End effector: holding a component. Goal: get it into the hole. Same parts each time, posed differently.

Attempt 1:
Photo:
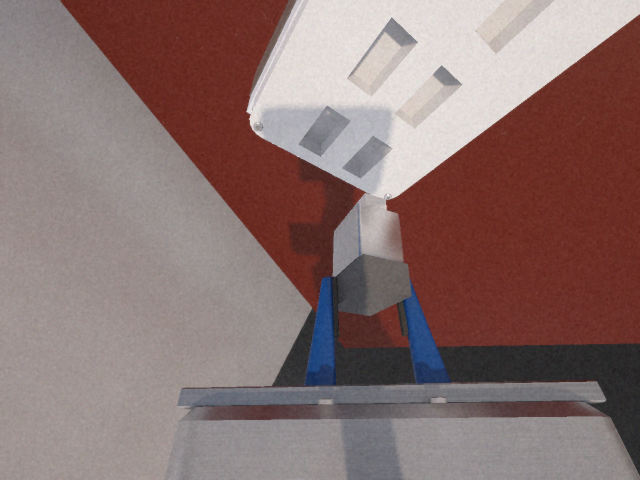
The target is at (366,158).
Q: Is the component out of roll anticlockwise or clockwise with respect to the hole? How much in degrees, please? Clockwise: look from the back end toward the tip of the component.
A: 13° anticlockwise
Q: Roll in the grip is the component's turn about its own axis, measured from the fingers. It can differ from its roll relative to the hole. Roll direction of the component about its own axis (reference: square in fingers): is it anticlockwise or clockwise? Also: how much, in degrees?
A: 26° clockwise
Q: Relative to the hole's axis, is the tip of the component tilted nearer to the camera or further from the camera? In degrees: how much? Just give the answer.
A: 3° nearer
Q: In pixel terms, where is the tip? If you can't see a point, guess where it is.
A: (363,208)
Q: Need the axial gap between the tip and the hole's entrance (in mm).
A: 30

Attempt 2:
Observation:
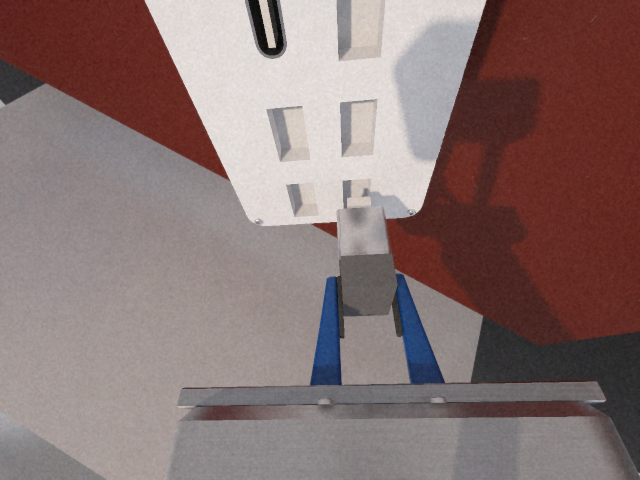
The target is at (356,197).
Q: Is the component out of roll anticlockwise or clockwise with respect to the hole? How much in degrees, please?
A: 0°
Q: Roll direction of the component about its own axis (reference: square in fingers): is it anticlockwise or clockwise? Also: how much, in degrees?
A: 0°
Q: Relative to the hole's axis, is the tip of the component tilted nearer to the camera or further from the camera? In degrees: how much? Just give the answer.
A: 0°
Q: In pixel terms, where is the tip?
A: (357,211)
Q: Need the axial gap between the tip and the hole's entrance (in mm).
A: 10

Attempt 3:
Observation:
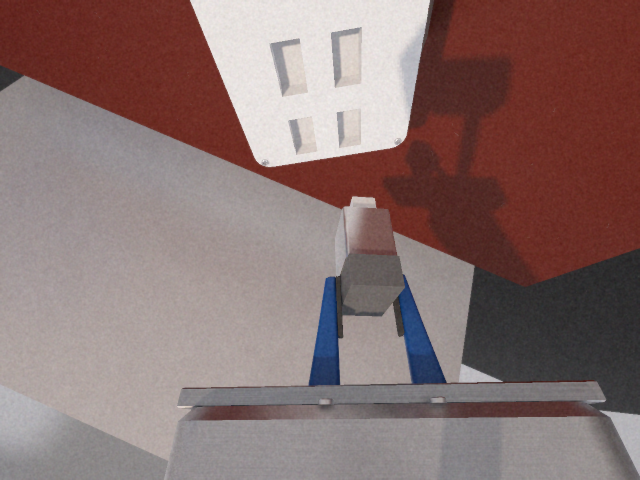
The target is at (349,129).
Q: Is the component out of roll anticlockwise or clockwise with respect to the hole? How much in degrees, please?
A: 12° clockwise
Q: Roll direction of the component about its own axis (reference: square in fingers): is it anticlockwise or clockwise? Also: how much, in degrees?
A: 11° clockwise
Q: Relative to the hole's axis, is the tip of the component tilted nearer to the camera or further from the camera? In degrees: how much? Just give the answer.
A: 4° further
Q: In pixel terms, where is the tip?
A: (358,211)
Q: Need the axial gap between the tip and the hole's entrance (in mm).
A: 59

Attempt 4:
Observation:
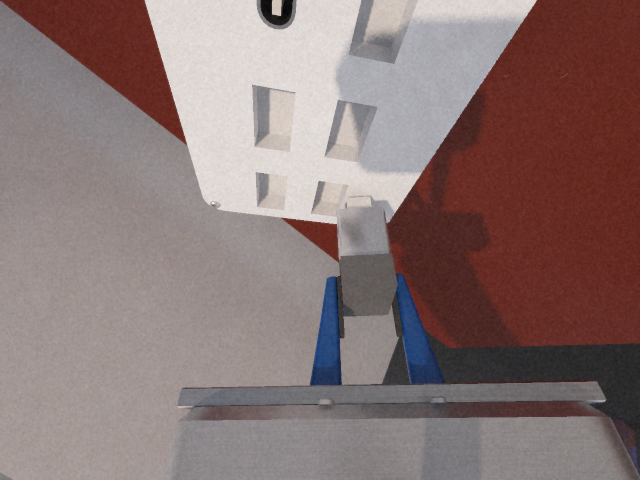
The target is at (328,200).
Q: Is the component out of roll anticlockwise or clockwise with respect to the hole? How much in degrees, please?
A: 15° anticlockwise
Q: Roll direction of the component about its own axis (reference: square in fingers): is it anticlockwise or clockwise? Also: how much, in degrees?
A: 0°
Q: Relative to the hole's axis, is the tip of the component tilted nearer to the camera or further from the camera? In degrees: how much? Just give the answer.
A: 3° further
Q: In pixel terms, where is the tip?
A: (357,211)
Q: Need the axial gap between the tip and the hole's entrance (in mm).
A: 2

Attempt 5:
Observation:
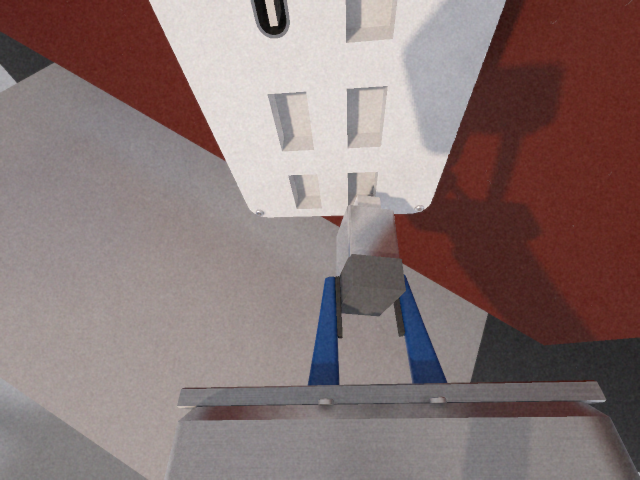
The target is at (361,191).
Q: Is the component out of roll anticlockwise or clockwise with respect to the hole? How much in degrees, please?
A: 13° clockwise
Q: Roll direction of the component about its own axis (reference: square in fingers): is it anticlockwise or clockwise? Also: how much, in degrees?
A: 13° clockwise
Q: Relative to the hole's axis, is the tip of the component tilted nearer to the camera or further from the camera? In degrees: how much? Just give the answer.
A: 0°
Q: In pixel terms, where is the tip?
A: (362,209)
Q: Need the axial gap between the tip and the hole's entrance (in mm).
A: 8
